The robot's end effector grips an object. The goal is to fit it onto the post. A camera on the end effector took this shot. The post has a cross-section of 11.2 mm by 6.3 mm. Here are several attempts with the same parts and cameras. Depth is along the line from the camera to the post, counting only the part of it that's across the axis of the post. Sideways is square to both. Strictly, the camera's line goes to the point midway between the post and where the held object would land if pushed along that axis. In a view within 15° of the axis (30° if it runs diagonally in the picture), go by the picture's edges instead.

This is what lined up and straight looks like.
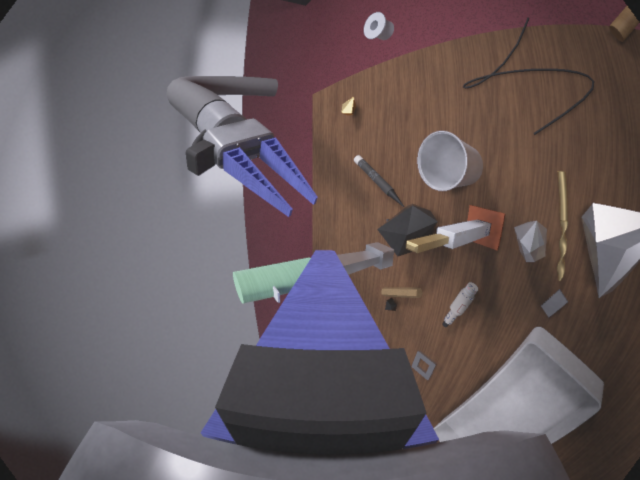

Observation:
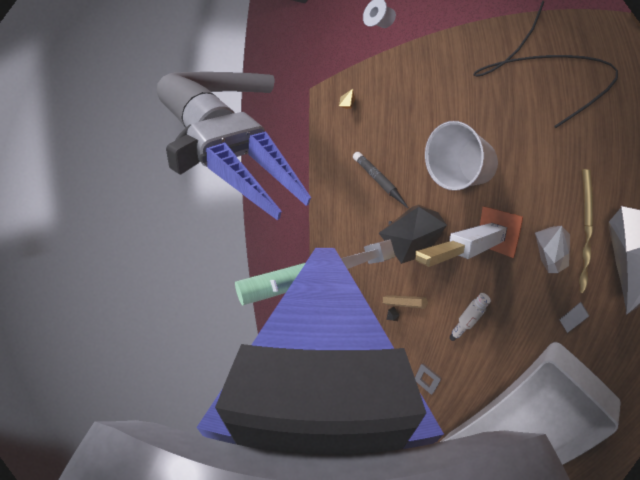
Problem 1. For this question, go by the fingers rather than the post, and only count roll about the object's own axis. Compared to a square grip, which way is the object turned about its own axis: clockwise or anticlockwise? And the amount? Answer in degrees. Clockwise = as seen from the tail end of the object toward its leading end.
anticlockwise, 27.1°
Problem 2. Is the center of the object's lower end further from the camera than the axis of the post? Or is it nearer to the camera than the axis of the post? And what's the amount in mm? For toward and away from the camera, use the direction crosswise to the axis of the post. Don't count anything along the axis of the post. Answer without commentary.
further, 24.7 mm
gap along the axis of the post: 4.5 mm

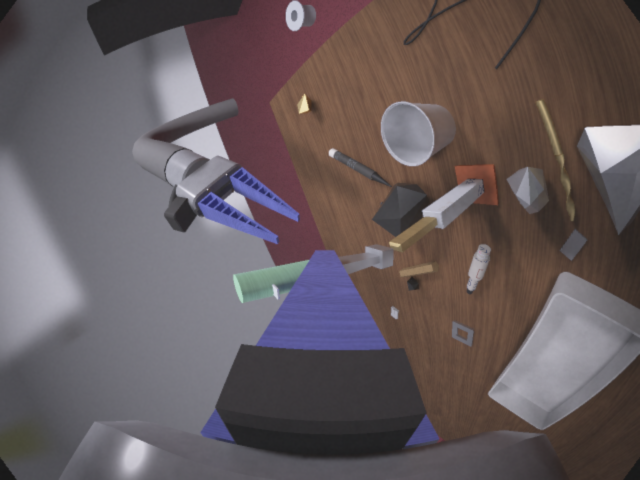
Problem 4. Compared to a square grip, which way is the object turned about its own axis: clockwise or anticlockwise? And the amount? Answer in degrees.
anticlockwise, 7.9°
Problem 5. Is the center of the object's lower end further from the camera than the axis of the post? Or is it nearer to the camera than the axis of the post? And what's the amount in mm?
further, 0.1 mm
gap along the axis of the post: 9.7 mm

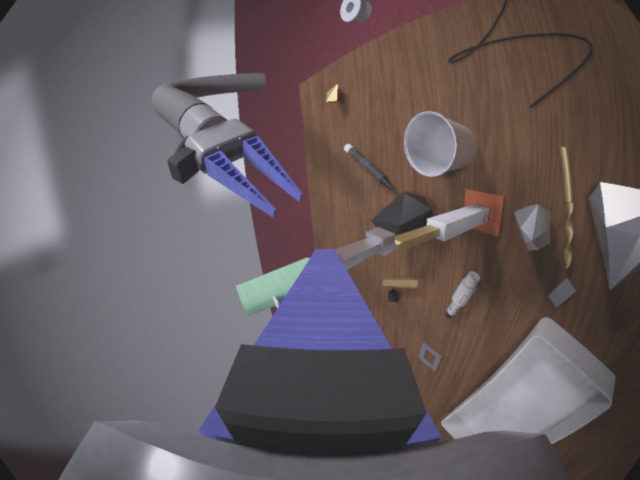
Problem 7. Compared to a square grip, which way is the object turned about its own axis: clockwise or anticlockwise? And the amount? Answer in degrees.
clockwise, 0.2°
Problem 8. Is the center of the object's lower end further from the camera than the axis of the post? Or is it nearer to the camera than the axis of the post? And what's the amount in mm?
nearer, 3.5 mm
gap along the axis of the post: 7.2 mm

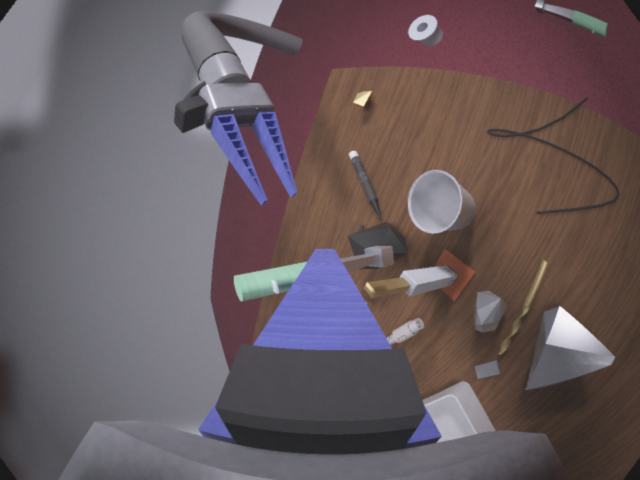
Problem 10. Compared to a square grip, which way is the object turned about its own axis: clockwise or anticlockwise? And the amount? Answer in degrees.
anticlockwise, 17.9°
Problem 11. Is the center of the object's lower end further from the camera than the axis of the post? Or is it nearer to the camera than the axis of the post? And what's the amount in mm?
nearer, 21.6 mm
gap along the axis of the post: 2.7 mm

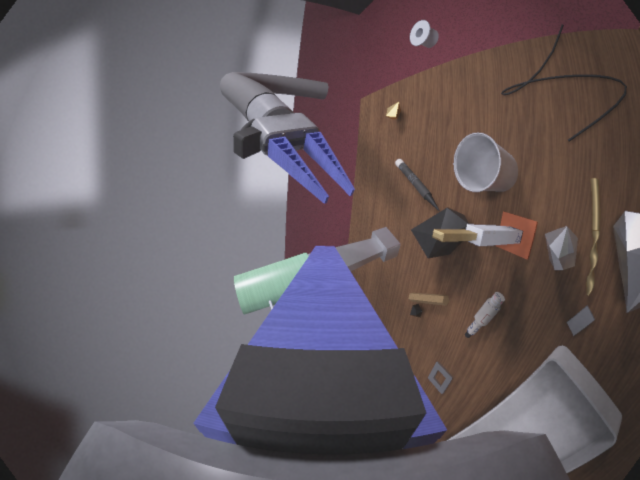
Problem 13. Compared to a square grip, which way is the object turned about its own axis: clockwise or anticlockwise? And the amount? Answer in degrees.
clockwise, 25.1°
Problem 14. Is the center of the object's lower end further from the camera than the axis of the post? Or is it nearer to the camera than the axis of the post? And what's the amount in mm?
nearer, 3.0 mm
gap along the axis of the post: 44.5 mm

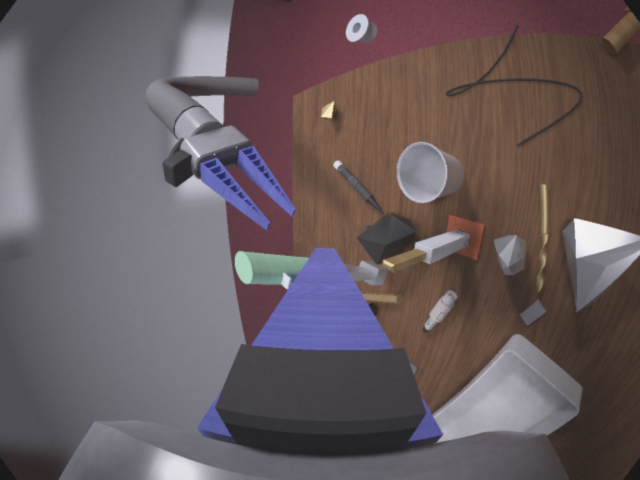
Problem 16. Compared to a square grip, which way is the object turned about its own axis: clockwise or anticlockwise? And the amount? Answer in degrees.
clockwise, 0.5°
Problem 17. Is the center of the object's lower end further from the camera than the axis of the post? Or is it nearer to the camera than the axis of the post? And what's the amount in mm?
nearer, 2.1 mm
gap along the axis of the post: 14.3 mm

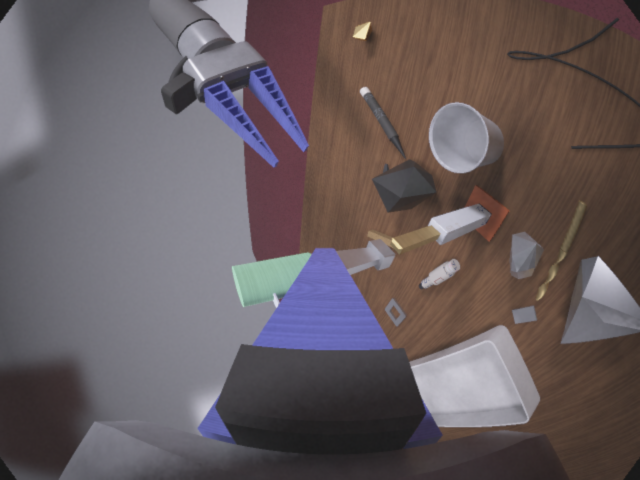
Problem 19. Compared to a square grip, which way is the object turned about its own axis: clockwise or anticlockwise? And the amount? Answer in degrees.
clockwise, 21.4°
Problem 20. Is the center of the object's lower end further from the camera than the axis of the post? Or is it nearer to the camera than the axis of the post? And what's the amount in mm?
nearer, 0.8 mm
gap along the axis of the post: 10.5 mm
